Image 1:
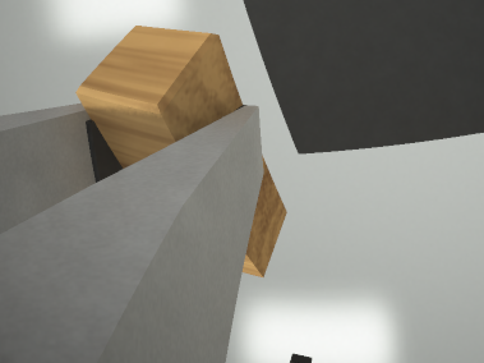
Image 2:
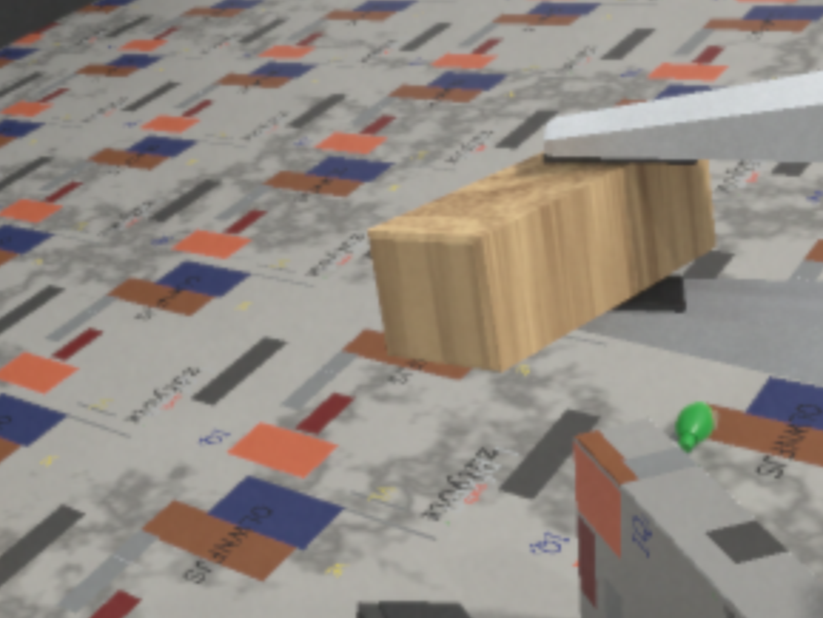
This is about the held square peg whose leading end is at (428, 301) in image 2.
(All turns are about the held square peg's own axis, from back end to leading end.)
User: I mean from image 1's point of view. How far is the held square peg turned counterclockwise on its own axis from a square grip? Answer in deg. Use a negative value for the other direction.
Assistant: -8

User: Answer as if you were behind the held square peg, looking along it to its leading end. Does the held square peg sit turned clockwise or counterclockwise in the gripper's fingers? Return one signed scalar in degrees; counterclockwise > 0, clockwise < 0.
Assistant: -8

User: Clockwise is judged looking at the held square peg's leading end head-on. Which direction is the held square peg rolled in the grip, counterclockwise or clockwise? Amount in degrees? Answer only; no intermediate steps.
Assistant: counterclockwise, 8°

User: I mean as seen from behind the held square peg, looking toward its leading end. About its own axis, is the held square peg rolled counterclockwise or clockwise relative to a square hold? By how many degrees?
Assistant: clockwise, 8°
